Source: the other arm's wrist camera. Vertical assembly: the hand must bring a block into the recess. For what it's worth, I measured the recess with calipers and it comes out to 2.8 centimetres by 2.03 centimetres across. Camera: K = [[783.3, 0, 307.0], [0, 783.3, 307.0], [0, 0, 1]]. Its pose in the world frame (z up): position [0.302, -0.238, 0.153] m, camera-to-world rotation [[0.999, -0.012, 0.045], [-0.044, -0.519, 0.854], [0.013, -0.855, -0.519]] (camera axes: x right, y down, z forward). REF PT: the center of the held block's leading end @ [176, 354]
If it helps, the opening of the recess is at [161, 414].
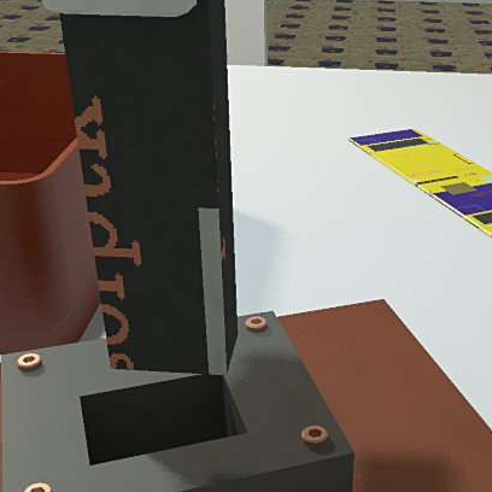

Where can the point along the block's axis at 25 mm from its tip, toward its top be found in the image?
[165, 226]
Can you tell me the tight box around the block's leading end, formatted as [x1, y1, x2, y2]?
[116, 334, 233, 375]
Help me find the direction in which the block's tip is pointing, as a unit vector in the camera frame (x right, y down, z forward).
[-0.01, 0.85, 0.52]
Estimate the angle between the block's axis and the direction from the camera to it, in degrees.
55.7
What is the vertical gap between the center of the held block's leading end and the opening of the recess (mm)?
14
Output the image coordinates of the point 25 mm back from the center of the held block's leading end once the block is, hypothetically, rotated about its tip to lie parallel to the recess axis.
[165, 226]
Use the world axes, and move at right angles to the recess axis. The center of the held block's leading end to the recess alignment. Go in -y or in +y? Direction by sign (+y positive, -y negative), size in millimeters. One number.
0
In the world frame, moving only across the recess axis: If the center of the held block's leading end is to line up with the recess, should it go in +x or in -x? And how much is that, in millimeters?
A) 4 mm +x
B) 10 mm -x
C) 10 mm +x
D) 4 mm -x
D
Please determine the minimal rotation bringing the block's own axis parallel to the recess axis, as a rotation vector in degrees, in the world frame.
[0, 0, 0]
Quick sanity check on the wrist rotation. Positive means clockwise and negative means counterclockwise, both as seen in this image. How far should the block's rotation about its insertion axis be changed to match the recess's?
-23.1°
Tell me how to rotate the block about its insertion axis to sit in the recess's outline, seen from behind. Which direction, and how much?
Counterclockwise, 23.1 degrees
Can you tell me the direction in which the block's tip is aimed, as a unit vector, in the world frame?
[0.00, 0.00, -1.00]
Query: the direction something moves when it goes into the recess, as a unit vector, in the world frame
[0.00, 0.00, -1.00]
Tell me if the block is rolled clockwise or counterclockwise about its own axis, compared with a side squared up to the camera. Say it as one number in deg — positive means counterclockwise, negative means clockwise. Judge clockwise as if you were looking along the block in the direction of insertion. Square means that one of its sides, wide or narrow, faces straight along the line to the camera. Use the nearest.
-15.3
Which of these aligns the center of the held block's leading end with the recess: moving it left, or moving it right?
left
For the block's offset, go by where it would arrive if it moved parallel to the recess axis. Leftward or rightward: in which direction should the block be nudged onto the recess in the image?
Leftward
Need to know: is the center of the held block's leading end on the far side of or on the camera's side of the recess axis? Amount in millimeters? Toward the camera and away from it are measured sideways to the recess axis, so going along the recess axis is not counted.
1 mm to the camera's side
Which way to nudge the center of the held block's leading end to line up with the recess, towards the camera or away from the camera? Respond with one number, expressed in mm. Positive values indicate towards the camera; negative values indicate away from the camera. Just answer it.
-1
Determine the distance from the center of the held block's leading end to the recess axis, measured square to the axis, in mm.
4
